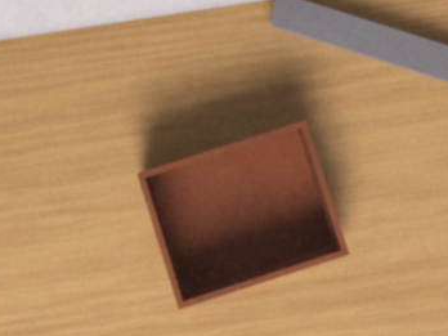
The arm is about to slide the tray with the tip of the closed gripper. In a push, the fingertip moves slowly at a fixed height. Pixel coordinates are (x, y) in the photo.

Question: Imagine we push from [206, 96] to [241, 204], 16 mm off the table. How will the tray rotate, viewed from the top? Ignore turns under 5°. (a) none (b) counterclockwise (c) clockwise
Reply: a
